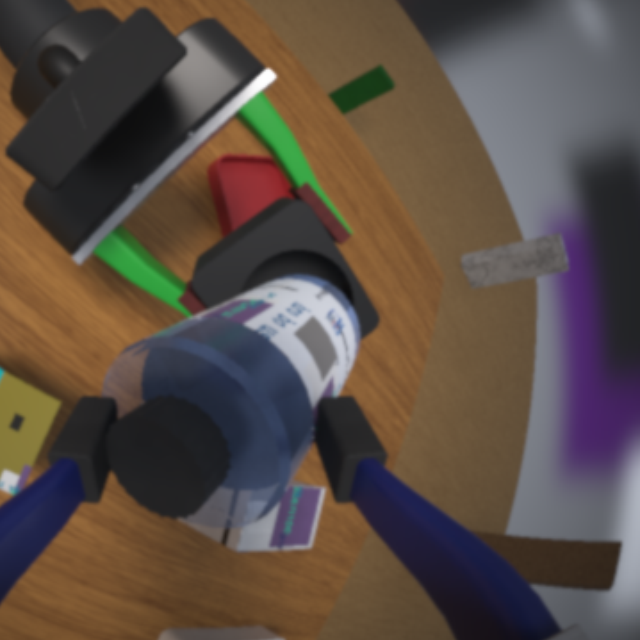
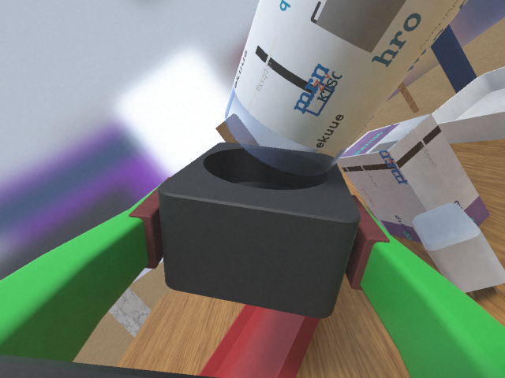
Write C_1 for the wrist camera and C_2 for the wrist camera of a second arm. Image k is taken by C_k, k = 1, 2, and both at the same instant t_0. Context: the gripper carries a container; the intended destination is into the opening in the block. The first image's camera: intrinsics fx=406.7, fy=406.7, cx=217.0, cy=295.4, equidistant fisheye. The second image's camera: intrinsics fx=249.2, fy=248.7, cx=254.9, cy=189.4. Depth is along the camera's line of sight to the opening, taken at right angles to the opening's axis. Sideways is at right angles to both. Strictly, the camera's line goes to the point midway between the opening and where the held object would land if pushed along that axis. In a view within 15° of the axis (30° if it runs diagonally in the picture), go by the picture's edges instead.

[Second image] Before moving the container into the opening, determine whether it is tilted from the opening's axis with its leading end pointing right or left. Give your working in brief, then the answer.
Leading end at (281, 134)
50 mm back along its center line: (346, 13)
If it were straight, that would be at (297, 4)
The difference has a component of 44.6 px right
At about 2.85 px/mm, that's 44.6 / 2.85 = 15.6 mm
Its back end leans asin(15.6 / 50) = 18° that way, so its leading end points left
Answer: Left

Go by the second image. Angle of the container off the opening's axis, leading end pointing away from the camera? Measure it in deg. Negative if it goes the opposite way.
21

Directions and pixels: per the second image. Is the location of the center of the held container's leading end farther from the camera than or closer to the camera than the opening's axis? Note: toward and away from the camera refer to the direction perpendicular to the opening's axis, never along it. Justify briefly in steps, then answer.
The second image: leading end at (281, 134), opening at (266, 164)
The first image: leading end at (301, 333), opening at (297, 308)
Let g be the gap along the axis, d the offset away from the second image's camera, and s the offset to the right in the second image
s ≈ 5.2 mm
In the second image it looks 14.4 mm out along the axis: 0.95 g + 0.3 d - 0.01 s = 14.4
In the first image it looks 10.8 mm out along the axis: 0.36 g + 0.93 d + 0.12 s = 10.8
Solving: g = 13.4 mm, d = 5.8 mm
Answer: Farther

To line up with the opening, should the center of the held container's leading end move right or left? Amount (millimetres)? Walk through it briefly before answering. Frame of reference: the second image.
Leading end at (281, 134), opening at (266, 164)
Gap along the axis ≈ 13.3 mm
Pushed straight in, it lands at (277, 162)
Its miss has a component of 10.9 px right
Scale that way ≈ 2.11 px/mm
Offset = 10.9 / 2.11 = 5.2 mm
Answer: Left, 5.2 mm
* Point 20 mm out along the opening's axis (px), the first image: (305, 322)
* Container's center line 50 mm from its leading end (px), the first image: (261, 372)
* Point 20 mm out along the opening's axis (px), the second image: (271, 120)
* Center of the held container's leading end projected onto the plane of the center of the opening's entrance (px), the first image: (296, 323)

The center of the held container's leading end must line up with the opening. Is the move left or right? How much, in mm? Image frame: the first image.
Right, 4.1 mm

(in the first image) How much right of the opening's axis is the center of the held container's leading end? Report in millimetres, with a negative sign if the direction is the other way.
-4.1

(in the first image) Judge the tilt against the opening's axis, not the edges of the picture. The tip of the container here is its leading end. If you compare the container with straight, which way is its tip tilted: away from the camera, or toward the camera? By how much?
Away from the camera, 18 degrees

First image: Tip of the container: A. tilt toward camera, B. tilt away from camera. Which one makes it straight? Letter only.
A
